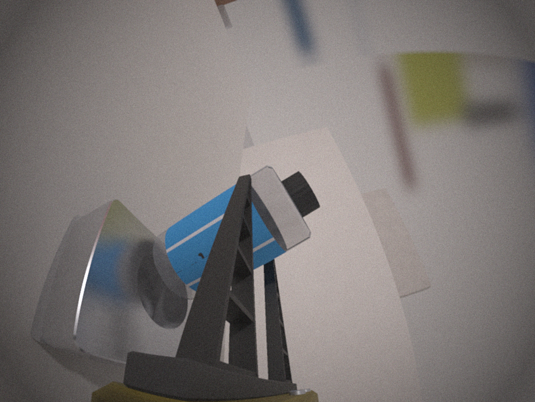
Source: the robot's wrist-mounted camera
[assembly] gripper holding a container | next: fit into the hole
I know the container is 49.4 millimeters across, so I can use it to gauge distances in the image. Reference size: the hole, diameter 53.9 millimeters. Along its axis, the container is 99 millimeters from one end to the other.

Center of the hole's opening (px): (165, 289)
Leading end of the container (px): (177, 266)
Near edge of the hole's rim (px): (139, 297)
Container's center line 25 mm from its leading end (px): (205, 250)
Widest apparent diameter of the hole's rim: 80 px
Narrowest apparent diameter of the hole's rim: 47 px
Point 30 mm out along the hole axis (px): (202, 281)
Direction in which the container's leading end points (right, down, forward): [-0.85, 0.51, 0.08]
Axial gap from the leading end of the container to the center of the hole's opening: 11.4 mm
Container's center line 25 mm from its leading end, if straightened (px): (209, 257)
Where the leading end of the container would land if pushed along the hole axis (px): (164, 270)
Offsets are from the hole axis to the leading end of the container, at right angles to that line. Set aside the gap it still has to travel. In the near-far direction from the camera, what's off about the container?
It's too far from the camera.
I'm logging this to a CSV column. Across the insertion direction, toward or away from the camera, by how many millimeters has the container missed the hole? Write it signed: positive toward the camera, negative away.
-5.4
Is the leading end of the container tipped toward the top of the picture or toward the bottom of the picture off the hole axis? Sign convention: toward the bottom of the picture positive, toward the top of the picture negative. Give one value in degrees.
12
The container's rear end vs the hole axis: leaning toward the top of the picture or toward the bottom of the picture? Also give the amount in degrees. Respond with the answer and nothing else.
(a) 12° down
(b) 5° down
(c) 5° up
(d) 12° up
d
